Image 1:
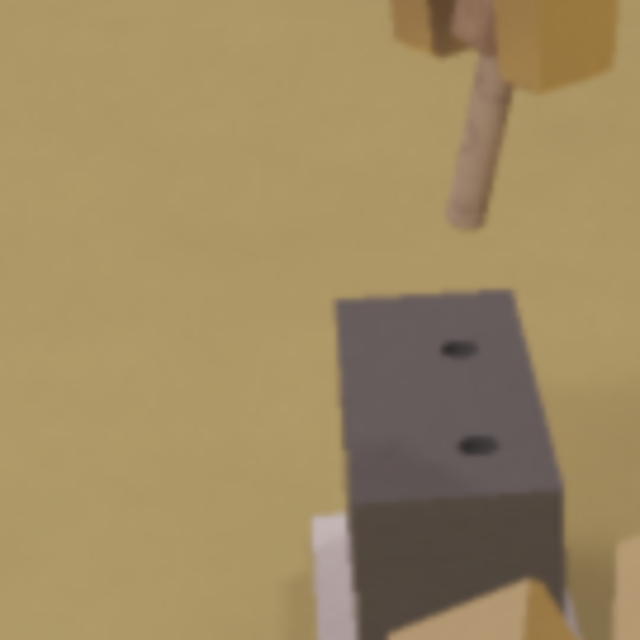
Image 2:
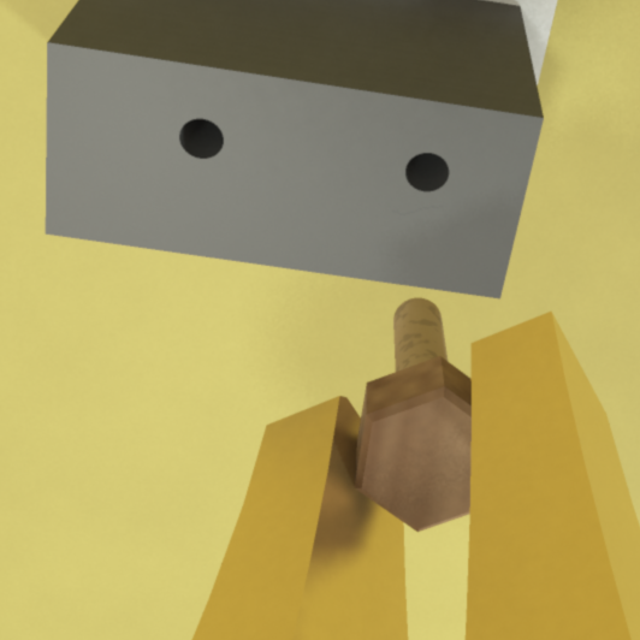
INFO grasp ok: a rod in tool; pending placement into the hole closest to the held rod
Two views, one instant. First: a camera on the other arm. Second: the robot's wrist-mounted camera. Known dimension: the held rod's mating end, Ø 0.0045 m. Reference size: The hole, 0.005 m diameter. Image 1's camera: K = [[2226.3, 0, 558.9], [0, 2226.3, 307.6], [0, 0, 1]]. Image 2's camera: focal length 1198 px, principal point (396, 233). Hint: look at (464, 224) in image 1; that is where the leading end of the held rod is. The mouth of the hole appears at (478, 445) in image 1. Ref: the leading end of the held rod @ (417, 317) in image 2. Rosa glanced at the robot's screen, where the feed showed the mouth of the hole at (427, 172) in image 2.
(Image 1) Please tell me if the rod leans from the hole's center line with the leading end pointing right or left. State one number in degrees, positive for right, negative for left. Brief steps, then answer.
Leading end at (464, 224)
10 mm back along its center line: (481, 143)
If it were straight, that would be at (461, 141)
The difference has a component of 19.7 px right
At about 9.04 px/mm, that's 19.7 / 9.04 = 2.2 mm
Its tail end leans asin(2.2 / 10) = 13° that way, so its leading end points left
=> -13

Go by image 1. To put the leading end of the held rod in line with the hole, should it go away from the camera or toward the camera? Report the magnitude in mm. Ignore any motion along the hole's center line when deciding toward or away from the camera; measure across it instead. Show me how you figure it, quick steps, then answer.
Image 1: leading end at (464, 224), hole at (478, 445)
Image 2: leading end at (417, 317), hole at (427, 172)
Let g be the gap along the axis, d the offset away from image 1's camera, and s the offset to the right in image 1
s ≈ -1.0 mm
In image 1 it looks 24.8 mm out along the axis: 0.87 g + 0.49 d = 24.8
In image 2 it looks -1.0 mm across the axis (right is positive): -0.97 d + 0.25 s = -1.0
Solving: g = 28.1 mm, d = 0.8 mm
=> 0.8 mm toward

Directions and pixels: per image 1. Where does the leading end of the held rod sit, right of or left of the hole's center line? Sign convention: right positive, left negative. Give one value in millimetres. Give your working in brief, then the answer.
Leading end at (464, 224), hole at (478, 445)
Gap along the axis ≈ 28.0 mm
Pushed straight in, it lands at (470, 442)
Its miss has a component of 8.5 px left
Scale that way ≈ 8.5 px/mm
Offset = 8.5 / 8.5 = 1.0 mm
=> -1.0
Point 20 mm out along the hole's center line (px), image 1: (474, 291)
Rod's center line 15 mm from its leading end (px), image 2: (423, 386)
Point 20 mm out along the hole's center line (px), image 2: (427, 265)
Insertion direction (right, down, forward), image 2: [0.02, -0.50, 0.86]
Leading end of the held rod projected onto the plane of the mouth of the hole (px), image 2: (418, 178)

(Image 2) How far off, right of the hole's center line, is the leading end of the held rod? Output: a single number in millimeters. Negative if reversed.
-1.0

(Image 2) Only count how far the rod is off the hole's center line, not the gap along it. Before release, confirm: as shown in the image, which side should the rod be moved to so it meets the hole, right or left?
Right
